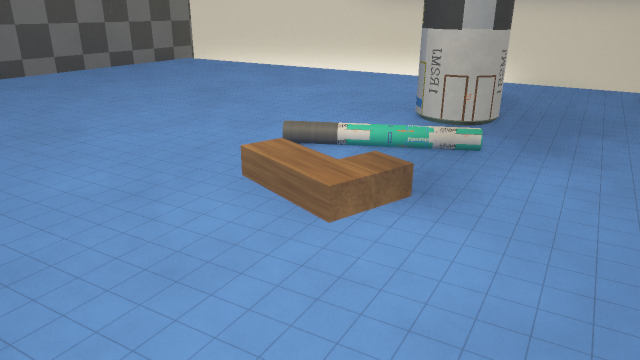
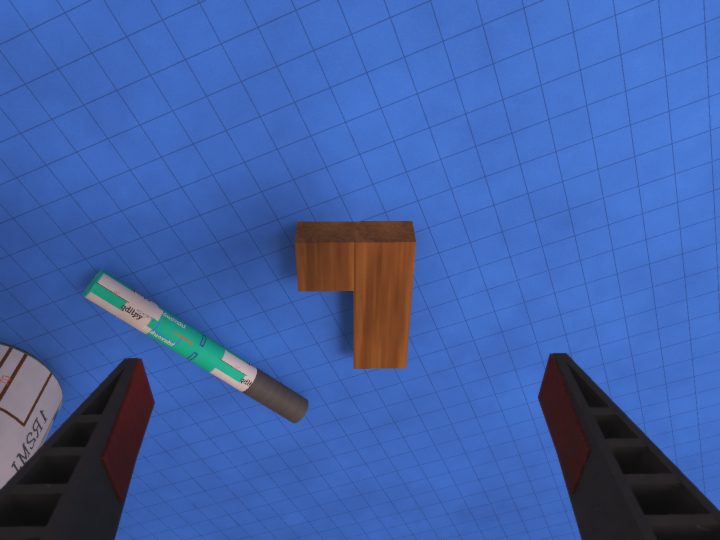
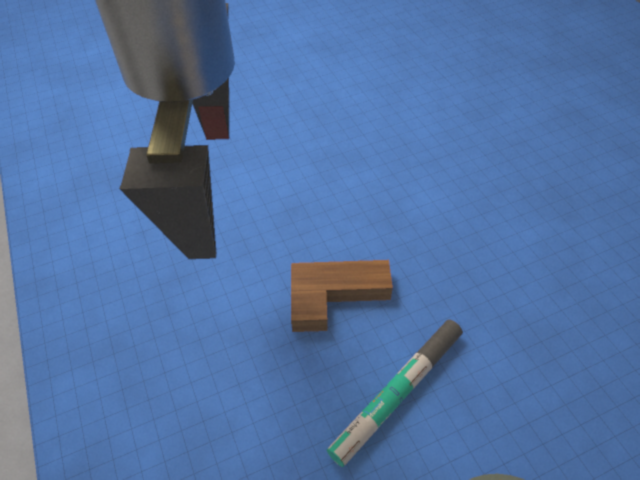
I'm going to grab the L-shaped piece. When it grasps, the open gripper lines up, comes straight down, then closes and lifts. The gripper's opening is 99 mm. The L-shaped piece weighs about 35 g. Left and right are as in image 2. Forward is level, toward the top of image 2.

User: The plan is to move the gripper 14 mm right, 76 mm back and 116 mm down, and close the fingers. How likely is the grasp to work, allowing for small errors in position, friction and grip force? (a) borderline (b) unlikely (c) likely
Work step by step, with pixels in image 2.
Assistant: Open fingertips: (275, 308) and (479, 306)
Their height above the table: 27 mm
Way in: clear.
Between the pads: nothing. They close 8 mm short of it.
Answer: b
